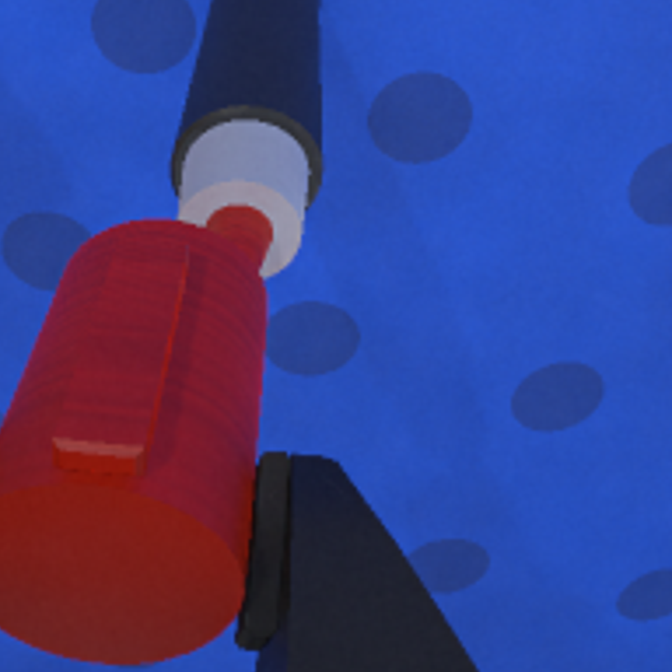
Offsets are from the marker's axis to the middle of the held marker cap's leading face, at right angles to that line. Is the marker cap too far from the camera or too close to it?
Too close to the camera, by 1.0 mm.
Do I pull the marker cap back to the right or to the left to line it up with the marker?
right
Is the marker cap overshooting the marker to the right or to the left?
left
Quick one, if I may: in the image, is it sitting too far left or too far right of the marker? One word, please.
left
